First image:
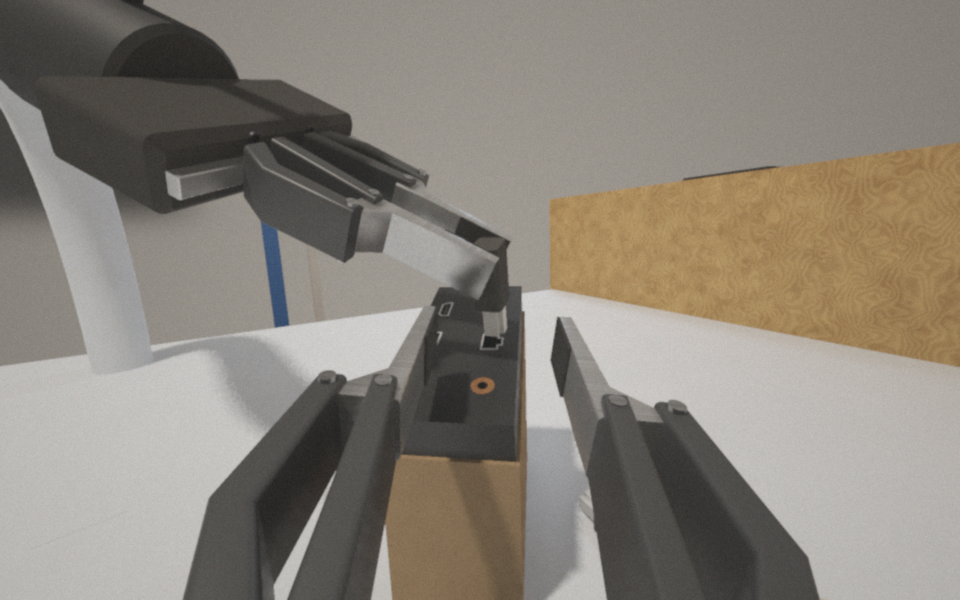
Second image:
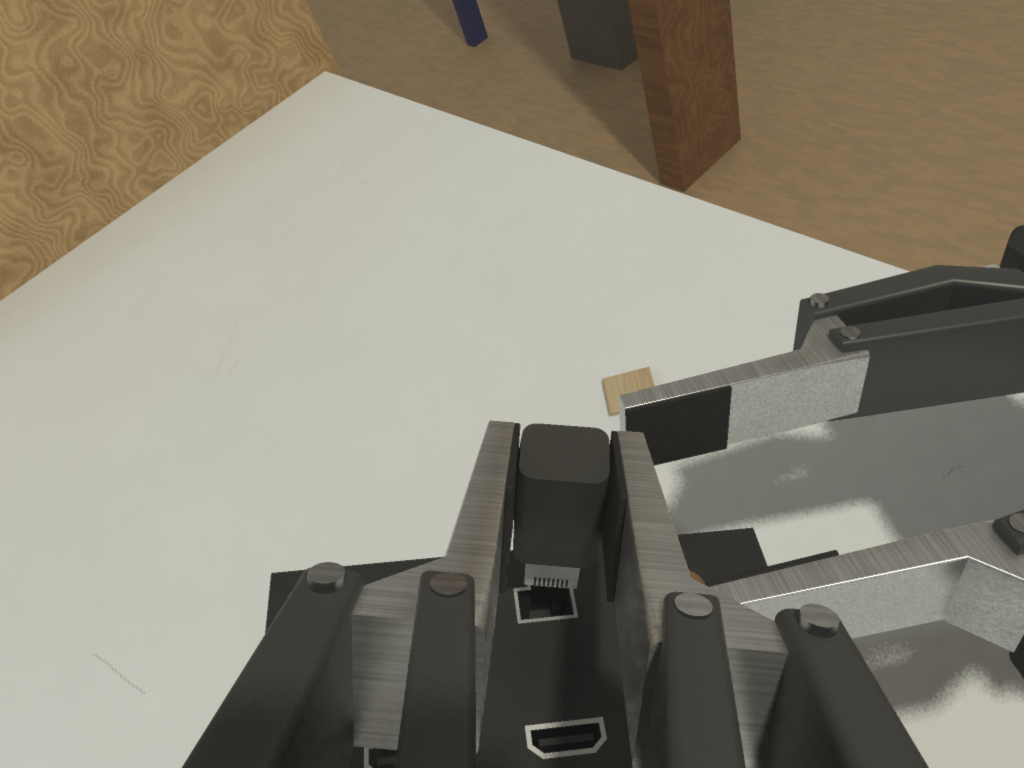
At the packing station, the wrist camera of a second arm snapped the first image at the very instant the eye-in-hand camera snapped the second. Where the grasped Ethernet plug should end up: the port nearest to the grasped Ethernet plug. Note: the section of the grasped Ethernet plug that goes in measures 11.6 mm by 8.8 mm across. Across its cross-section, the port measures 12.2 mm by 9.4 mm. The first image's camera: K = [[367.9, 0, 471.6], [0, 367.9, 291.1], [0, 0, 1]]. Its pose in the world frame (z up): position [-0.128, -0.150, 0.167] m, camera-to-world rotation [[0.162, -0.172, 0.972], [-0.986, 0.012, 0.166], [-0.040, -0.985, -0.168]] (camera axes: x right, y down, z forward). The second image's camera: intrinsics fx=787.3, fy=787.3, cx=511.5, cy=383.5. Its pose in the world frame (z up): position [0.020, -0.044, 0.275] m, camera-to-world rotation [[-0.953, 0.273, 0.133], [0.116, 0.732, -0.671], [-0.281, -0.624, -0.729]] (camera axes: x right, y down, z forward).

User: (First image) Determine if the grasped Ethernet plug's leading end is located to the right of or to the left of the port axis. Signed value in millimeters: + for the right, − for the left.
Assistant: +3

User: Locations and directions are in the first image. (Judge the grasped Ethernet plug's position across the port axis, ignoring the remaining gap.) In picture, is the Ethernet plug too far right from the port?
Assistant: Yes

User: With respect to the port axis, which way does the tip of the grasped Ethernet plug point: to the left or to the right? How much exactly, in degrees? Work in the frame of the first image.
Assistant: Right, 0.6 degrees

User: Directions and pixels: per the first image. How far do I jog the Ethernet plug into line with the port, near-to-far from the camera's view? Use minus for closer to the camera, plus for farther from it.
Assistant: +2 mm

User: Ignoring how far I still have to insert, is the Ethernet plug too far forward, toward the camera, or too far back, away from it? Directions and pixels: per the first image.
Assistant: It's too far forward.

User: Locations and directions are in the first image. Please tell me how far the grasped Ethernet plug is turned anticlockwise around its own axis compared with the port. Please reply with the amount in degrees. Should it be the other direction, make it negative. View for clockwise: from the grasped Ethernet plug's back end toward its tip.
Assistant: -11.3

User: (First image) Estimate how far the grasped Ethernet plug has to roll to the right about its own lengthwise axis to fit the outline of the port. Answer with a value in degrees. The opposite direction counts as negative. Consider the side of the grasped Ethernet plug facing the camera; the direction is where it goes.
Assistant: +11.3

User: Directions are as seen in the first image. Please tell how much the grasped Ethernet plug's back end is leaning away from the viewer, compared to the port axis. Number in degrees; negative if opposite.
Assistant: 0.0
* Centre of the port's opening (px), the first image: x=490, y=341
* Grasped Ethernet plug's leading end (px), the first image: x=494, y=330
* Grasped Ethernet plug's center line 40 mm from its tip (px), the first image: x=488, y=254
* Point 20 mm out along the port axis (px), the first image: x=487, y=307
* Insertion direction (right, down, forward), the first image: [0.09, 0.89, 0.45]
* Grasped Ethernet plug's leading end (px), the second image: x=551, y=573
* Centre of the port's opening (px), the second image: x=545, y=602
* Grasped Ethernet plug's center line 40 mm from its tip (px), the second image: x=562, y=468
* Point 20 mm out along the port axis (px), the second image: x=549, y=557
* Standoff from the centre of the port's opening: 8 mm
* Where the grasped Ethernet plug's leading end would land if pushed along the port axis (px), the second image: x=549, y=590
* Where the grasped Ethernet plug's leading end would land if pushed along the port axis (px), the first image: x=495, y=343
